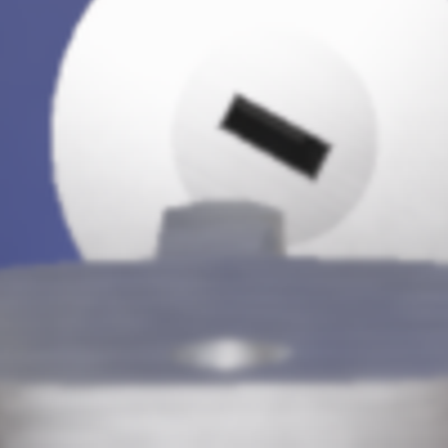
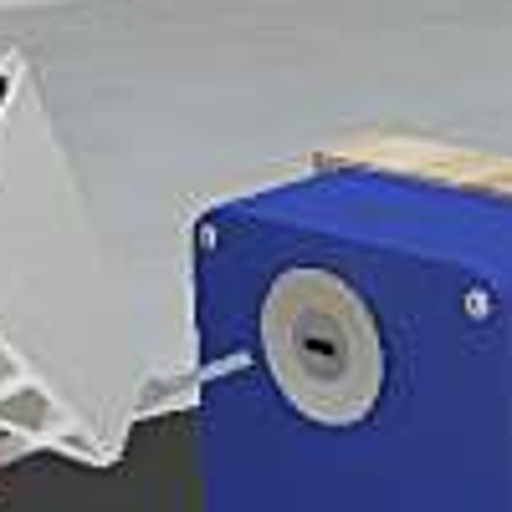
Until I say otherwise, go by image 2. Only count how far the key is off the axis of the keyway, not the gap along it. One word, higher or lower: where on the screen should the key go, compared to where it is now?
lower
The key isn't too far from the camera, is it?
No, it isn't.
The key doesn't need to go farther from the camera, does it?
Yes, it does.
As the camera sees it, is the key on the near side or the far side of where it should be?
the near side
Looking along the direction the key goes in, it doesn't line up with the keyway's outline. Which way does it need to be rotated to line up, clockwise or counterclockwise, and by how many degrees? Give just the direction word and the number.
clockwise 29
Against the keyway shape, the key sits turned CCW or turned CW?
CCW
